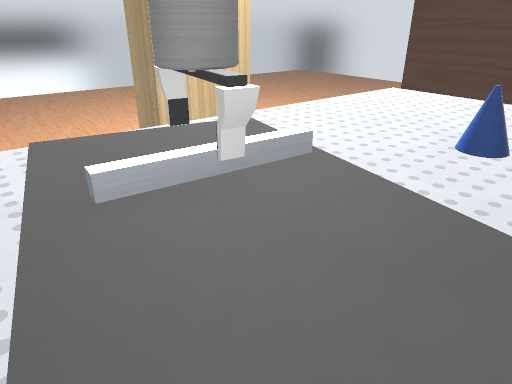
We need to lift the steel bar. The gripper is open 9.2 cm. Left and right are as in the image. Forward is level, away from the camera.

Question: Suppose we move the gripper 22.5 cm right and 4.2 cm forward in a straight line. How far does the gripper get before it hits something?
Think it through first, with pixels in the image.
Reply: Path of the gripper's tip: [201, 138] to [478, 124]
Height above the table: 2.7 cm to 2.7 cm
Nothing is in the way.
Answer: All the way
